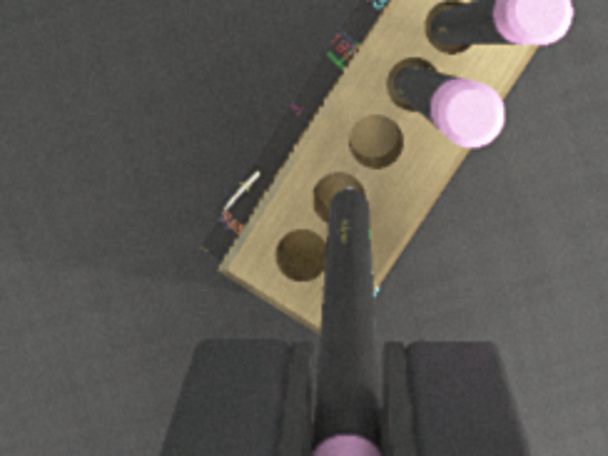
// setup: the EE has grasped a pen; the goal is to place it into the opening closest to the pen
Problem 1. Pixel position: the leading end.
[349, 188]
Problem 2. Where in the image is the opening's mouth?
[338, 199]
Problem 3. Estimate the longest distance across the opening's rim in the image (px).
55
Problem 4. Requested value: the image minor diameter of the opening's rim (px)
54
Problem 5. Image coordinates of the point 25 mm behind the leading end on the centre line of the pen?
[349, 218]
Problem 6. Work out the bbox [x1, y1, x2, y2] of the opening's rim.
[311, 172, 366, 226]
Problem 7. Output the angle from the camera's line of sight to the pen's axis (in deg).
14
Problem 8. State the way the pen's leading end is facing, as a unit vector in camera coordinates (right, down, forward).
[0.01, -0.34, 0.94]
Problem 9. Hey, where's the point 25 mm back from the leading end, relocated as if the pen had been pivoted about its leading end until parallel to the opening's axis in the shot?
[350, 203]
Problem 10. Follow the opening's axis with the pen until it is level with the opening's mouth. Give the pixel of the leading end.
[349, 183]
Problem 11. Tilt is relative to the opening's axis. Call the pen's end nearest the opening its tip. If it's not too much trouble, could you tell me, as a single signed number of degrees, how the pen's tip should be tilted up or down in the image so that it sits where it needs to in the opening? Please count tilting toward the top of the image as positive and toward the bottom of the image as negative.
-7°
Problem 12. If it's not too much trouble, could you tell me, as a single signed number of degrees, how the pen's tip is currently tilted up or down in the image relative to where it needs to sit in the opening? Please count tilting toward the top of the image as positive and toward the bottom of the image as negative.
+7°
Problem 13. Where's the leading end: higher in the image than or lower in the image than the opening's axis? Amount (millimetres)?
3.6 mm higher
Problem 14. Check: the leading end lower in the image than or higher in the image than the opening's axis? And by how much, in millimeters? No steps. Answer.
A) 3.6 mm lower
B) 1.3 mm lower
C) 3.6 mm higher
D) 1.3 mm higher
C
